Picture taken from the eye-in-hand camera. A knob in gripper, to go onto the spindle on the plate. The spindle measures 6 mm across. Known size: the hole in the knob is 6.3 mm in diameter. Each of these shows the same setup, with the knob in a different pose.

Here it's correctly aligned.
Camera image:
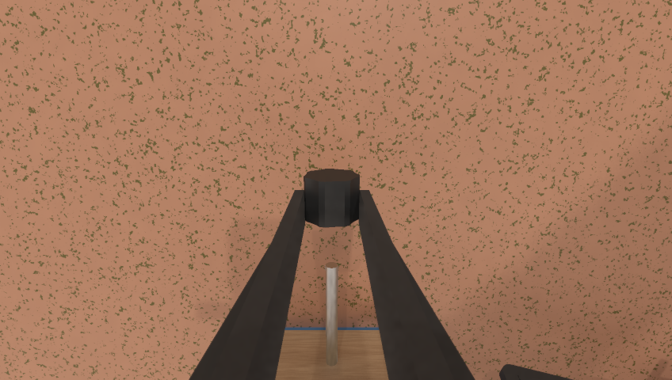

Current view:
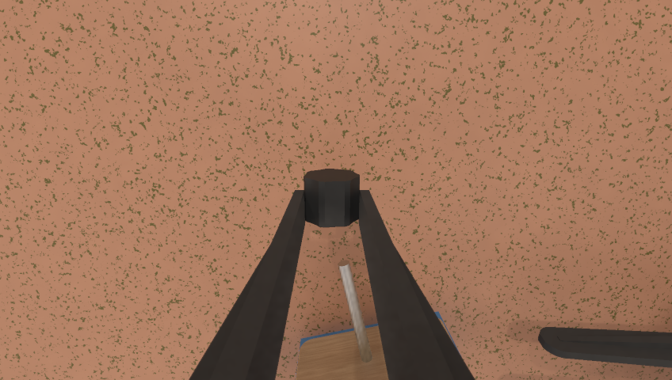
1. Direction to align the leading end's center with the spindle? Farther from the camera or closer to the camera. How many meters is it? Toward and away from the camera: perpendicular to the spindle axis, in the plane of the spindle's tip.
Farther, 0.0050 m

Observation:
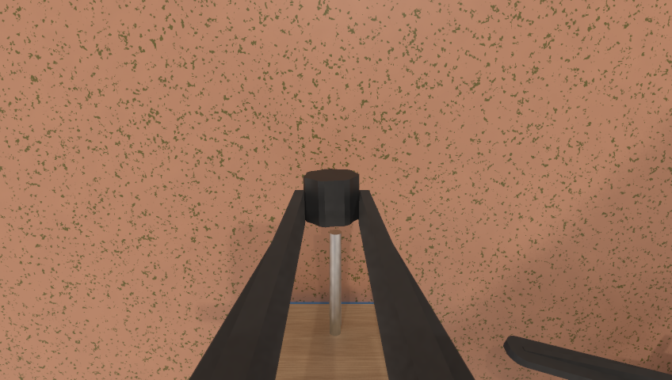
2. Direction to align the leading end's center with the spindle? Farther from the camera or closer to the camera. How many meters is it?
Farther, 0.0037 m

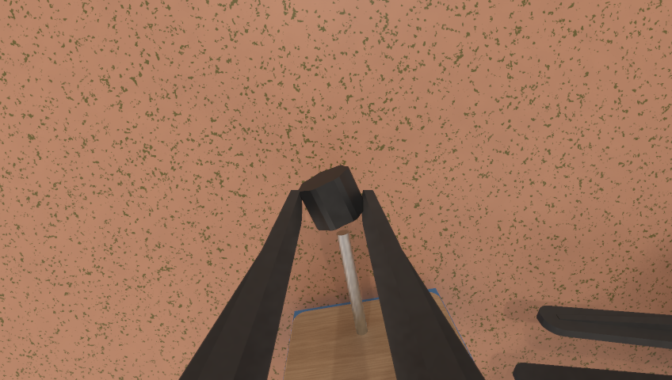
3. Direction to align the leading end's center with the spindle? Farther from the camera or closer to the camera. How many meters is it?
Farther, 0.0021 m
